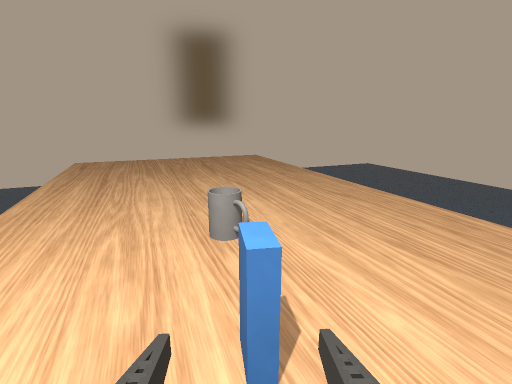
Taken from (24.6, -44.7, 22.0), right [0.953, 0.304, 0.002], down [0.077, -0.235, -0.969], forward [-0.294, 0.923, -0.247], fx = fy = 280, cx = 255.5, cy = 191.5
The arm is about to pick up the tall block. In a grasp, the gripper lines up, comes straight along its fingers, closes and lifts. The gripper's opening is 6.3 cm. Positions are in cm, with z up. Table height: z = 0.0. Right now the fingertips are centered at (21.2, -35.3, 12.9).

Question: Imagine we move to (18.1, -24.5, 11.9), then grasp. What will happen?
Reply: It's held firmly, and lifts cleanly.
